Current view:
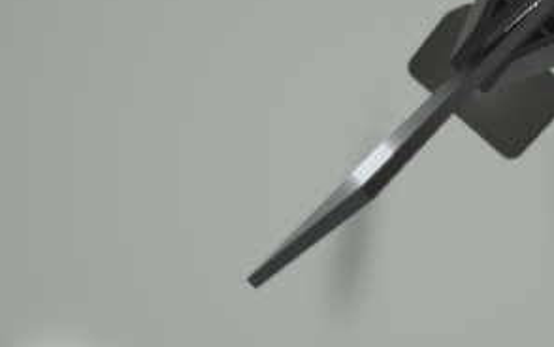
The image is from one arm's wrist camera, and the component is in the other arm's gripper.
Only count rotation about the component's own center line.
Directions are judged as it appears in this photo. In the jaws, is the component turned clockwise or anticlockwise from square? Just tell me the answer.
Clockwise
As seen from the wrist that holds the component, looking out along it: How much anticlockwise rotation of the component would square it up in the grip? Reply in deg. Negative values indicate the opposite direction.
-9.5
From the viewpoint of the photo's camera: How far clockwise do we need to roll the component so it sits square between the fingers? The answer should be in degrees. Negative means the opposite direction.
-9.5
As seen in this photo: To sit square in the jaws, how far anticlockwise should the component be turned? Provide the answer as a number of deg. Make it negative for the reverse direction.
9.5
